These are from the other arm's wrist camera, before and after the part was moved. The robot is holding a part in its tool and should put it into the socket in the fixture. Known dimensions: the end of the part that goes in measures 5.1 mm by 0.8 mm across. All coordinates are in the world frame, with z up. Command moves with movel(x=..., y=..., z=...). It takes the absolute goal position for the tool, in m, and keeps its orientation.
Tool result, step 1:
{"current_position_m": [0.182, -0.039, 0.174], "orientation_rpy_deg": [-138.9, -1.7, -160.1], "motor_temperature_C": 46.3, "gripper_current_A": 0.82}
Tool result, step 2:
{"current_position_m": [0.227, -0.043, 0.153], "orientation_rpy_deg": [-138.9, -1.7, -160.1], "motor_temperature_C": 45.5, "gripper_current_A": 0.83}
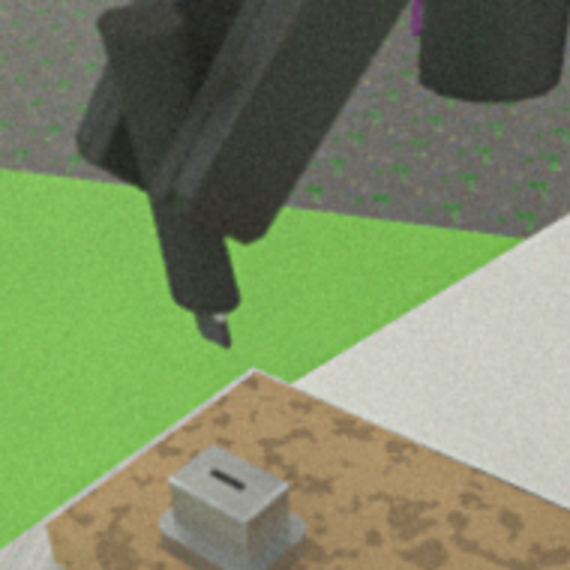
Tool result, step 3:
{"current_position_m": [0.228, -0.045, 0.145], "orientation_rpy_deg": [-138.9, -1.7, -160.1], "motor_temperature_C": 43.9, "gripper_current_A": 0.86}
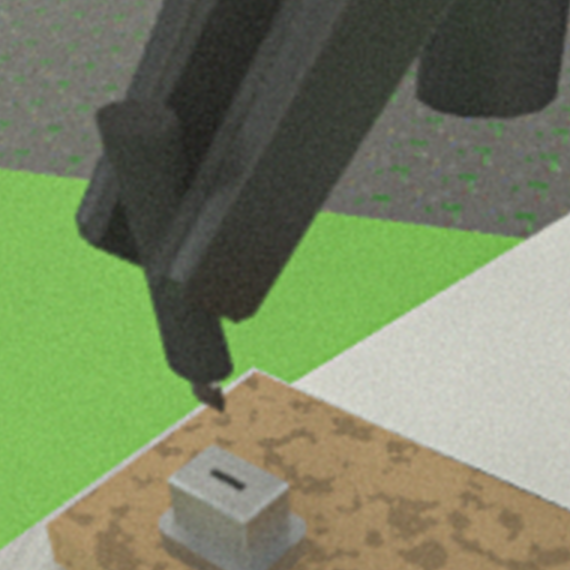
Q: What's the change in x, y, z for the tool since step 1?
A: [0.046, -0.006, -0.029]
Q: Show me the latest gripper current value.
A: 0.86 A
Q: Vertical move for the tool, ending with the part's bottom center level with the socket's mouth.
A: movel(x=0.228, y=-0.045, z=0.135)
